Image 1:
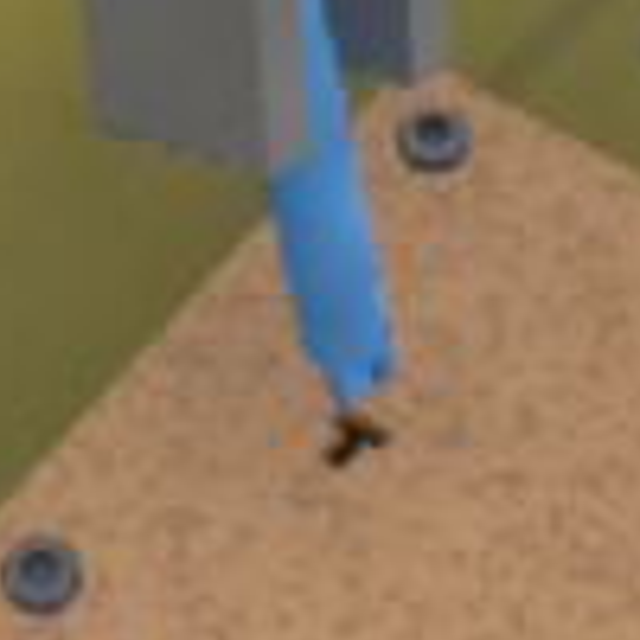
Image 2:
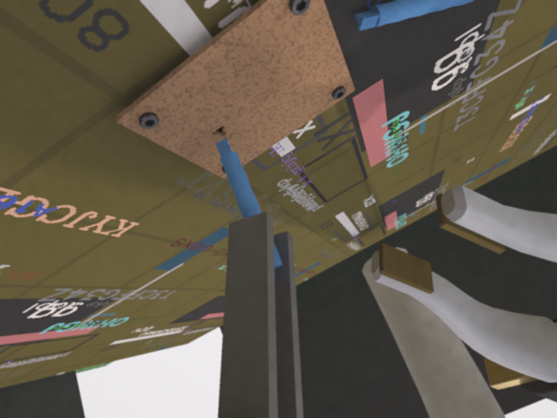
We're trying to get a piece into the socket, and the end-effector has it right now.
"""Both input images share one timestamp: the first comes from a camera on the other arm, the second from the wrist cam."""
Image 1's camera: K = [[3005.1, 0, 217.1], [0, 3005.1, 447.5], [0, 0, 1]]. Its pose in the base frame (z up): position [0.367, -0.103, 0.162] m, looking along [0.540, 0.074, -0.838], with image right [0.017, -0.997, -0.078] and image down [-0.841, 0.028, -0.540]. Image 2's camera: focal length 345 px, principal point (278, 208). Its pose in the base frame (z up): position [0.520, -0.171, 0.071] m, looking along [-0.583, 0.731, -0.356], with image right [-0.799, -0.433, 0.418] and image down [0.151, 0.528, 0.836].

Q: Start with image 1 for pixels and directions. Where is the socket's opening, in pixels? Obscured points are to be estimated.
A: (349, 441)
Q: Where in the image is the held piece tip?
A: (355, 382)
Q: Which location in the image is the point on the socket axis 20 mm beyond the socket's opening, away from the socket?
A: (334, 249)
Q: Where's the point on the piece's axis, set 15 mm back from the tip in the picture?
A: (322, 235)
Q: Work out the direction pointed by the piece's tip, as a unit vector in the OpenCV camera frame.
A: [0.16, 0.54, 0.83]
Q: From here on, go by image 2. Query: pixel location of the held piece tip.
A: (223, 142)
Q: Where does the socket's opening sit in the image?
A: (220, 132)
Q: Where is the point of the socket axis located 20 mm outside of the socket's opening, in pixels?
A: (245, 184)
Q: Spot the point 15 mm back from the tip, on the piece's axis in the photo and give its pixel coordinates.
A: (240, 185)
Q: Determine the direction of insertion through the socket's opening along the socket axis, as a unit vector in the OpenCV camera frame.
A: [-0.42, -0.84, 0.36]
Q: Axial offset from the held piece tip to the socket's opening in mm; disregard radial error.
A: 4.7 mm
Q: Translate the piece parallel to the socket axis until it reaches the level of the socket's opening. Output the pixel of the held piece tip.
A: (217, 131)
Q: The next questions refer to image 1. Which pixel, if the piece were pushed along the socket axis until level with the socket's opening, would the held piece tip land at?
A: (358, 424)
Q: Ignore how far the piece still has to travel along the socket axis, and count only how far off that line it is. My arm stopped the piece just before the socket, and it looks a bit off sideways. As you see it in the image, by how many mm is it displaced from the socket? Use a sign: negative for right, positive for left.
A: -0.6 mm
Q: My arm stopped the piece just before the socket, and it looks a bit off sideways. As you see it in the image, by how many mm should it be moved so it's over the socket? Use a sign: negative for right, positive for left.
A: +0.6 mm
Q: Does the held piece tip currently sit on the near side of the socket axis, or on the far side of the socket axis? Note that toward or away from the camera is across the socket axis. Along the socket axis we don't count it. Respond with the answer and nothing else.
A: Far side
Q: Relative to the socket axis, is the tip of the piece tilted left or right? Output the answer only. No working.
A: Right
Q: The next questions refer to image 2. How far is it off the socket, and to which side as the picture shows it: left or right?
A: 0.6 mm to the left
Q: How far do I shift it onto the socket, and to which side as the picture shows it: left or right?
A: 0.6 mm to the right
